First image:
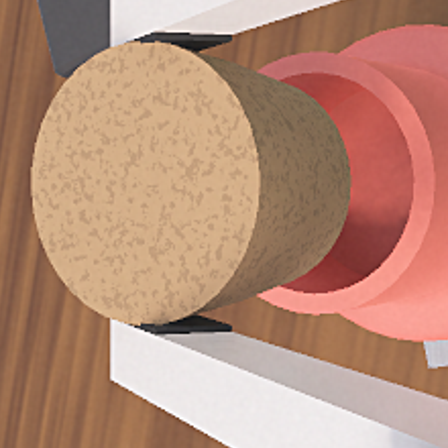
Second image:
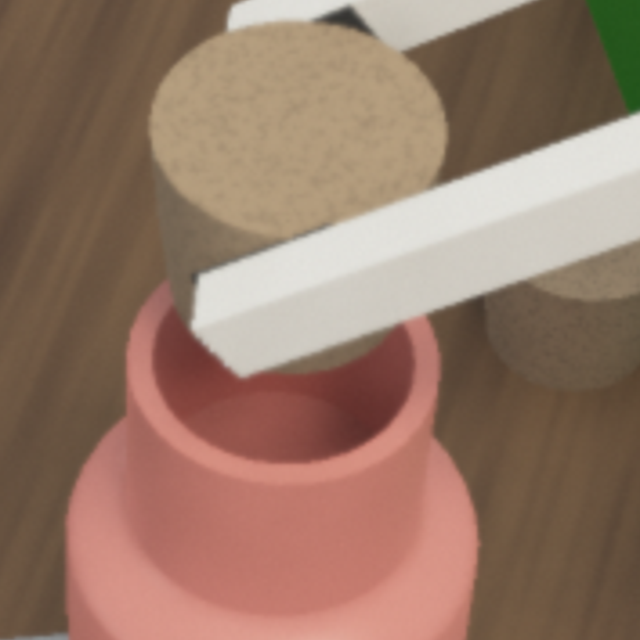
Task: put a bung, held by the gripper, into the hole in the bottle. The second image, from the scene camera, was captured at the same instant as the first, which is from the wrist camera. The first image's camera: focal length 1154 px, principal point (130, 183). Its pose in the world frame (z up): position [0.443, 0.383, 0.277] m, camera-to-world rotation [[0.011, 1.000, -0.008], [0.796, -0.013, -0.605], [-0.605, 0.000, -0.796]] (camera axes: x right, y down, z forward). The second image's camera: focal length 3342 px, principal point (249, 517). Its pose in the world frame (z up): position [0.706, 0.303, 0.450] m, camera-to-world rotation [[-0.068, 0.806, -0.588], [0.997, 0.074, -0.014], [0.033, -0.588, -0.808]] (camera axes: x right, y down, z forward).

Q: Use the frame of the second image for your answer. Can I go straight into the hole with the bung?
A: Yes. It's lined up and straight, so guide it straight in.
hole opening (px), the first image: (309, 183)
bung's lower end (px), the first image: (256, 183)
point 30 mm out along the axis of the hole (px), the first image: (198, 183)
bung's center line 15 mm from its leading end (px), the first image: (196, 183)
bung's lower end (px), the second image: (288, 281)
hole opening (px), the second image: (283, 359)
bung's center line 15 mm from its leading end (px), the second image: (293, 199)
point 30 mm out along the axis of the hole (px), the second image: (294, 201)
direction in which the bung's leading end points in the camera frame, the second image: [-0.03, 0.59, 0.81]
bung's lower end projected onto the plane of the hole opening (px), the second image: (283, 359)
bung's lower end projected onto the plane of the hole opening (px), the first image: (309, 183)

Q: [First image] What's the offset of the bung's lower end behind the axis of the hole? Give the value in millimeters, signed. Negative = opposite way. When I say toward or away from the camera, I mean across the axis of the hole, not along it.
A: 0.0
